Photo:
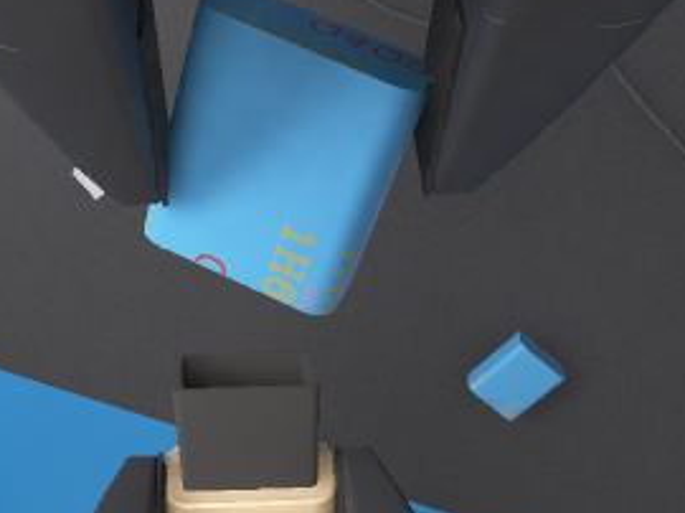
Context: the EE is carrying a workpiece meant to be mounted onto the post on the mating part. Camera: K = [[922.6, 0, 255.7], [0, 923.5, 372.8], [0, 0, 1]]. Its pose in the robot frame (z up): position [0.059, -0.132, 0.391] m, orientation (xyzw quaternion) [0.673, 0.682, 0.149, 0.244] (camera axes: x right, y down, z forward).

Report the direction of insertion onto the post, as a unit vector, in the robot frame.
[0.99, -0.01, -0.11]
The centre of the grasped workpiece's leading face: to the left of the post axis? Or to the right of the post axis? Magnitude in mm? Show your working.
Leading end at [247, 257], post at [245, 369]
Gap along the axis ≈ 28.7 mm
Pushed straight on, it lands at [253, 407]
Its miss has a component of 6.5 px right
Scale that way ≈ 5.93 px/mm
Offset = 6.5 / 5.93 = 1.1 mm
So: right, 1.1 mm
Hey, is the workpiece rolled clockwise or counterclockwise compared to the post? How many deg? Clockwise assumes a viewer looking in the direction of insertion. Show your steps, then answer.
Across its leading end, its midline runs from [157, 216] to [340, 299]
Matched to the post, that would run from [147, 234] to [344, 280]
So it's rolled about 22° clockwise
So: clockwise, 22 deg
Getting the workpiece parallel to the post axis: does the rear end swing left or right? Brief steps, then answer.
Leading end at [247, 257]
30 mm back along its center line: [312, 59]
If it were straight, that would be at [240, 50]
The difference has a component of 72.5 px right
At about 7.99 px/mm, that's 72.5 / 7.99 = 9.1 mm
Its rear end leans asin(9.1 / 30) = 18° that way, so its leading end points left
So: left
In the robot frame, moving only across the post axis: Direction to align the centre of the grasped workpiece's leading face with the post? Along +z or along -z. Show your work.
Move right ≈ -1.1 mm, along [-0.01, 0.99, -0.16]
Move to the far side ≈ 10.1 mm, along [-0.11, -0.16, -0.98]
z: -1.1 × -0.16 + 10.1 × -0.98 = -9.7 mm
So: -z
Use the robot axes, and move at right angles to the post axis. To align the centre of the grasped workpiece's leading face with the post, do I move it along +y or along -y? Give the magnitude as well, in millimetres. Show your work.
Move right ≈ -1.1 mm, along [-0.01, 0.99, -0.16]
Move to the far side ≈ 10.1 mm, along [-0.11, -0.16, -0.98]
y: -1.1 × 0.99 + 10.1 × -0.16 = -2.7 mm
So: -y, 2.7 mm
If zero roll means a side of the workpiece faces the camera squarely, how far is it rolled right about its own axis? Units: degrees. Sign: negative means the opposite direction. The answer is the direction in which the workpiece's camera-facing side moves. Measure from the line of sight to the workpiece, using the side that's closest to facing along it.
-12
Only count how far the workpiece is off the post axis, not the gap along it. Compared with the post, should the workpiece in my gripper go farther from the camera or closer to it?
It should go farther from the camera.
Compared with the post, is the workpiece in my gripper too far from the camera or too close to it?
It's too close to the camera.
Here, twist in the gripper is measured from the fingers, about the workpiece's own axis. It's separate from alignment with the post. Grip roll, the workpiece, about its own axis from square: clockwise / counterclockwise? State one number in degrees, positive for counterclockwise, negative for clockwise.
-22
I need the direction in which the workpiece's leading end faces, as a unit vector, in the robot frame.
[0.95, -0.31, -0.06]
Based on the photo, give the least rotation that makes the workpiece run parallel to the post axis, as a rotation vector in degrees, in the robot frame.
[2, 3, 17]
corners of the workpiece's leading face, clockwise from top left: [134, 235], [178, 198], [354, 277], [326, 324]
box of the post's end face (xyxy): [171, 348, 320, 391]
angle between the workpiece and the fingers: 27 deg
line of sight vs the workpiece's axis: 60 deg
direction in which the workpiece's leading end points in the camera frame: [-0.28, 0.75, 0.60]
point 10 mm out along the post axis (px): [243, 322]
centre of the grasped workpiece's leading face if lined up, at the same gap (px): [239, 223]
